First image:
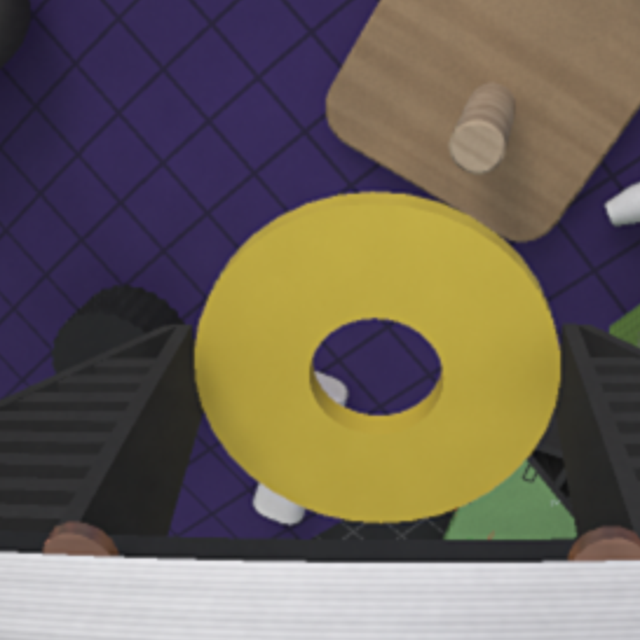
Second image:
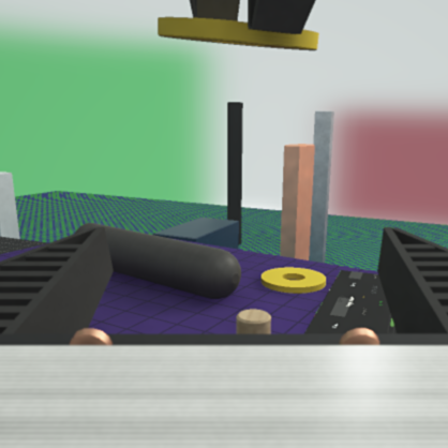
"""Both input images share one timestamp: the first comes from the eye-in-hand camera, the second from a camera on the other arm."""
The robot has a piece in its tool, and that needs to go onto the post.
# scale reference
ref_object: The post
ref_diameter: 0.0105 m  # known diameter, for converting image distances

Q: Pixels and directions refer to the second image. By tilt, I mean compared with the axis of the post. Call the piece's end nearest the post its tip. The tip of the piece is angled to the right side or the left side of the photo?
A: It is angled to the left side.
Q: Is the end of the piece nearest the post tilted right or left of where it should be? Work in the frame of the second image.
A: left
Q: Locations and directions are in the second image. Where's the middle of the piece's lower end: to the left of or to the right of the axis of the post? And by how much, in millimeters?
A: left, 5.3 mm
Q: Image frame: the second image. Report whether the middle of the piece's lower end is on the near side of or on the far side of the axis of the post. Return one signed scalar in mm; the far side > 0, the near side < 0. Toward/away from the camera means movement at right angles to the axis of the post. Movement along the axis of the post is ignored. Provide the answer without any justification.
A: 2.2
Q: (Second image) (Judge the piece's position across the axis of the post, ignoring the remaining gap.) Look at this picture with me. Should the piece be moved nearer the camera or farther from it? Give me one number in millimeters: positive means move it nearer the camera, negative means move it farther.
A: +2.2 mm
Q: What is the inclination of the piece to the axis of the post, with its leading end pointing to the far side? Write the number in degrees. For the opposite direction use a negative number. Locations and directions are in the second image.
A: 8.0
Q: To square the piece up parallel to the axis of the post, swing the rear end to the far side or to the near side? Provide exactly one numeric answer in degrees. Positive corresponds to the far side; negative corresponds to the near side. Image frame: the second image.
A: 8.0
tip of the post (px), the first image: [476, 148]
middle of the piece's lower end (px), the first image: [377, 360]
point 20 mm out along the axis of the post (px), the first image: [465, 180]
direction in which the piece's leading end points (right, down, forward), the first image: [0.00, -0.52, 0.86]
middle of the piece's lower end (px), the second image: [238, 43]
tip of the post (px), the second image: [253, 314]
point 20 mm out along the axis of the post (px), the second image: [255, 251]
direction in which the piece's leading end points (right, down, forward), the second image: [-0.08, 0.91, 0.40]
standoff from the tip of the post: 75.8 mm
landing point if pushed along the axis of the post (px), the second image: [236, 312]
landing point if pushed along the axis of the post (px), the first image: [455, 168]
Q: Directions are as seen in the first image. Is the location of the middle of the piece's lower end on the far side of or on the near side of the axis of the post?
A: far side
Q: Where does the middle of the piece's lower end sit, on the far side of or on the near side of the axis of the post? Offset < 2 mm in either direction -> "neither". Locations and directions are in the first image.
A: far side
